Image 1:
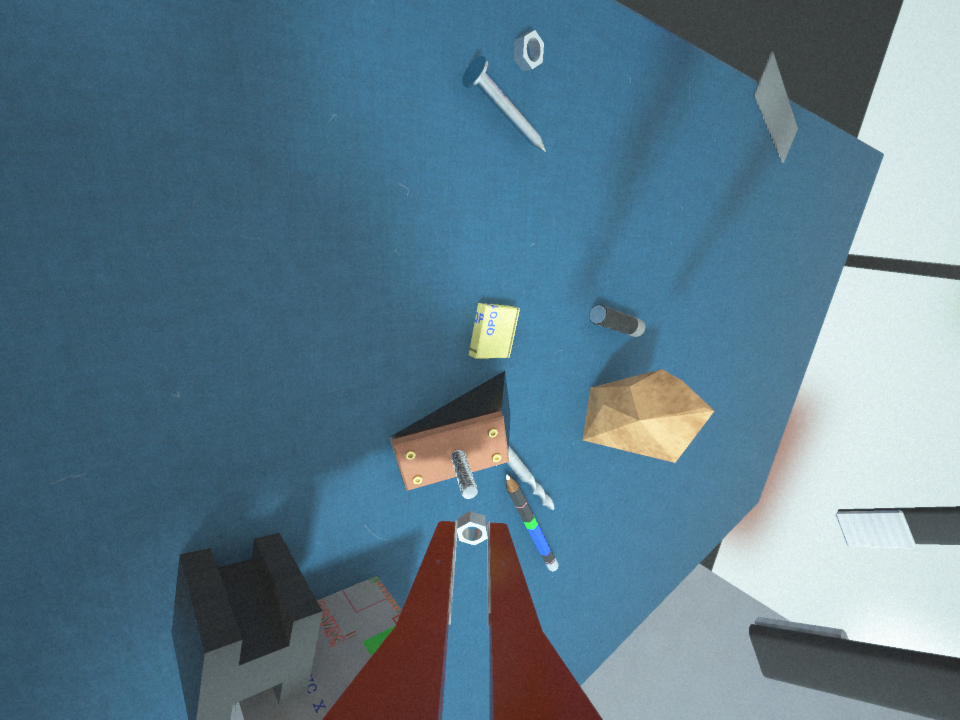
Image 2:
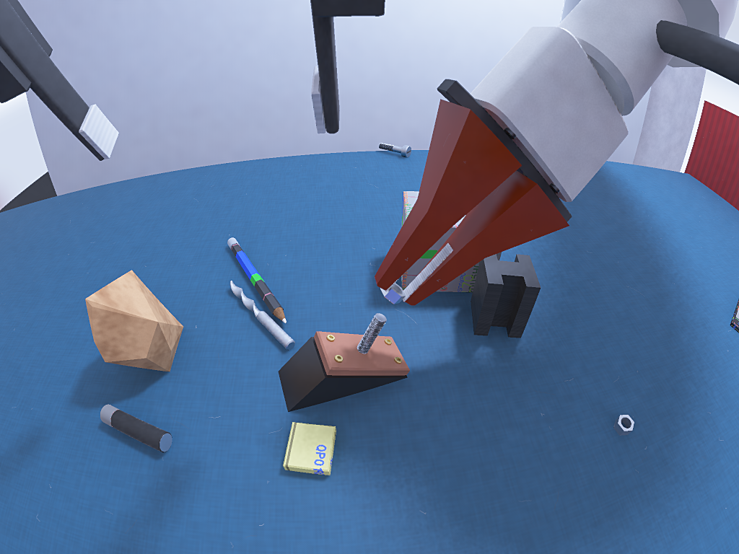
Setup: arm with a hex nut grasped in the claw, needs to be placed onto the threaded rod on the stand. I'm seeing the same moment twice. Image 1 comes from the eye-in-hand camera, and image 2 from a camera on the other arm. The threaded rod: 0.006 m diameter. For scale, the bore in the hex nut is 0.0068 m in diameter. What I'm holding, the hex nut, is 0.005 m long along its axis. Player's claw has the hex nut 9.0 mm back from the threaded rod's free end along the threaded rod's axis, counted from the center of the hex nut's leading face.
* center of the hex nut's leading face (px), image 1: (472, 522)
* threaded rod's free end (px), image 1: (470, 493)
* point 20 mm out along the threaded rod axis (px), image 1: (484, 537)
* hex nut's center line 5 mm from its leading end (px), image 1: (472, 533)
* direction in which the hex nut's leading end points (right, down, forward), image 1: [0.01, -0.47, 0.88]
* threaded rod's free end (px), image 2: (381, 317)
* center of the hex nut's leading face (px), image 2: (389, 296)
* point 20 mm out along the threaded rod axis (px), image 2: (400, 282)
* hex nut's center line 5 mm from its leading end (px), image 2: (396, 288)
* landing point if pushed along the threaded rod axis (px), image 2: (380, 311)
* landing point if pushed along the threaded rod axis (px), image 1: (466, 502)
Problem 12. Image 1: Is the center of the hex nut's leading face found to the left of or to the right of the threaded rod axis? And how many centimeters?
0.2 cm left
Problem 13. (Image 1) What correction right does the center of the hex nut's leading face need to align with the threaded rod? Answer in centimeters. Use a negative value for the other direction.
0.2
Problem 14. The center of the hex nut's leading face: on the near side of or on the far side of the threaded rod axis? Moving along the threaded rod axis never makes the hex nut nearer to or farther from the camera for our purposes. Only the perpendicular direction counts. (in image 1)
far side
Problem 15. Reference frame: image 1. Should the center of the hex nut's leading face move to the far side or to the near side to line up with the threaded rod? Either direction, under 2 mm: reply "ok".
near side
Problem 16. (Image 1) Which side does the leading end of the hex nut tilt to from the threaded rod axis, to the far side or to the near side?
far side
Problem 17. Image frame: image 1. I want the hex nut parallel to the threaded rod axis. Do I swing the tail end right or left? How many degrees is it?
14 degrees right
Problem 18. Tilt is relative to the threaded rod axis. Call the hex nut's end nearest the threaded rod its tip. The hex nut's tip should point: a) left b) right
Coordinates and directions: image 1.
a
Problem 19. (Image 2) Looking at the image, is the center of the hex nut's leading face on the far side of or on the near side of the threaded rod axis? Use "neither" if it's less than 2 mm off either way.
far side
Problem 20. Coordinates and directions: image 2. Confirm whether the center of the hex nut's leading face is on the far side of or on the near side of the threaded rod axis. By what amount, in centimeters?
0.4 cm to the far side
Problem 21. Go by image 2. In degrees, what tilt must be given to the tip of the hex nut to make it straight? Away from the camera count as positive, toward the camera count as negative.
+7°
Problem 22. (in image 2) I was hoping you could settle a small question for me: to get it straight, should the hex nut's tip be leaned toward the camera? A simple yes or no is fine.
No
